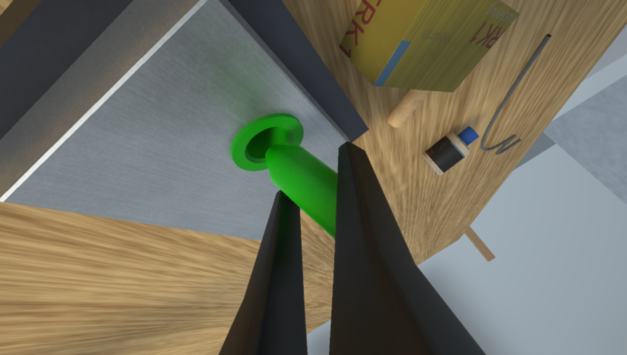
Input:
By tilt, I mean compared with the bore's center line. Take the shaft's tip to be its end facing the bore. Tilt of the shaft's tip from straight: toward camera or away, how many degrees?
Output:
Away, 12°
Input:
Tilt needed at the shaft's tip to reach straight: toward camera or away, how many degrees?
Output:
Toward, 12°
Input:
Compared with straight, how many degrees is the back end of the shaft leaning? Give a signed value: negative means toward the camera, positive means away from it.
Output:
-12°
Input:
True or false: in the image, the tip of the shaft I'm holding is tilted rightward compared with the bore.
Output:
False
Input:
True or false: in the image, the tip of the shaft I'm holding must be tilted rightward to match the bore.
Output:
True
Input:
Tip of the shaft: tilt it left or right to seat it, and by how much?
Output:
Right by 15°
